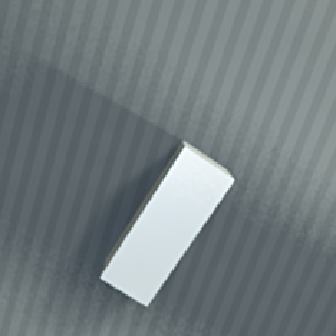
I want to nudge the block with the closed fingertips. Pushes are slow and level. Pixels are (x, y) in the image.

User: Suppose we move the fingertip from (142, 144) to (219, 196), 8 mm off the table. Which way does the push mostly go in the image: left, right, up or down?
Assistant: right

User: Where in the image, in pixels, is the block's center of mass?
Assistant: (165, 222)

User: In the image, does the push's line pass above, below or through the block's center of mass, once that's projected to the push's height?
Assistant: Above it

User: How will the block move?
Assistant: It slides, and turns clockwise by about 50° (seen from above).
